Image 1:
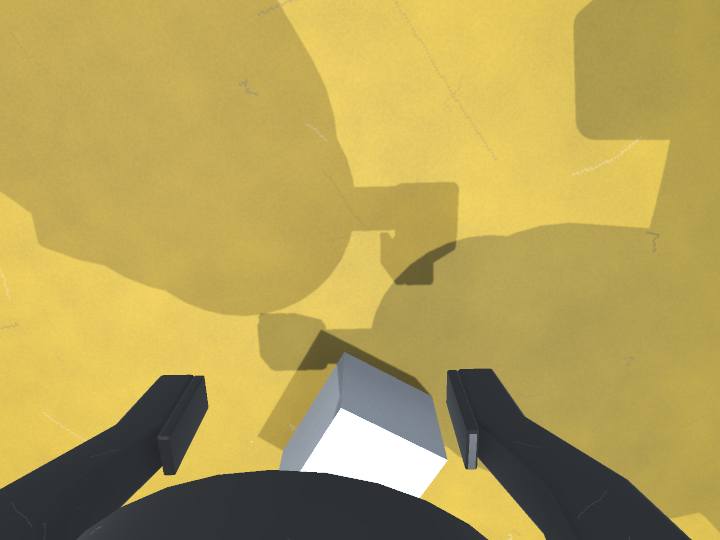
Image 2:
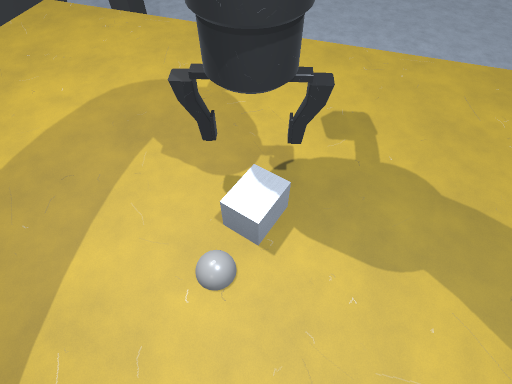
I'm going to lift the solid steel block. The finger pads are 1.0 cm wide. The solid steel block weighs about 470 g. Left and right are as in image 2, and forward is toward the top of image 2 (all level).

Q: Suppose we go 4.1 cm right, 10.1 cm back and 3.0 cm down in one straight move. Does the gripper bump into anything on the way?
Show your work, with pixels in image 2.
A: Path of the gripper's tip: (252, 138) to (307, 265)
Height above the table: 5.0 cm to 2.0 cm
After 5.7 cm, a finger hits the solid steel block at (236, 199).
Answer: Yes.
